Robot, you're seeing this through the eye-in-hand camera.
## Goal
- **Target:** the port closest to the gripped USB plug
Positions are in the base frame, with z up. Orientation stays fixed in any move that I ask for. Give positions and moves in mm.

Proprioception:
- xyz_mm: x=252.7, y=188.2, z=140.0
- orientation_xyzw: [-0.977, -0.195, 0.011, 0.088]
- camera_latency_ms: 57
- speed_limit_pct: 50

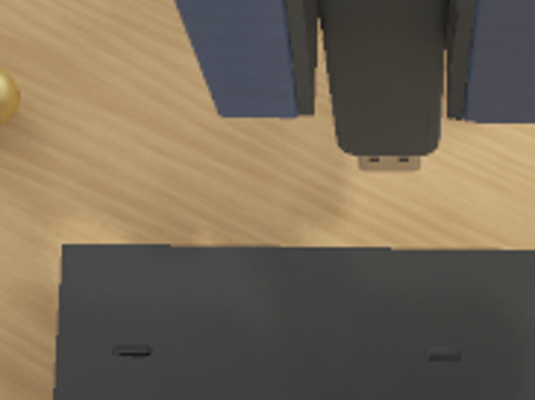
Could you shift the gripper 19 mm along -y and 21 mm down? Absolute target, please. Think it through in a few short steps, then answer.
Now at x=252.7, y=188.2, z=140.0
Move by x=0.0, y=-19.0, z=-21.0
x: 252.7 + 0.0 = 252.7
y: 188.2 - 19.0 = 169.2
z: 140.0 - 21.0 = 119.0
Final answer: x=252.7, y=169.2, z=119.0
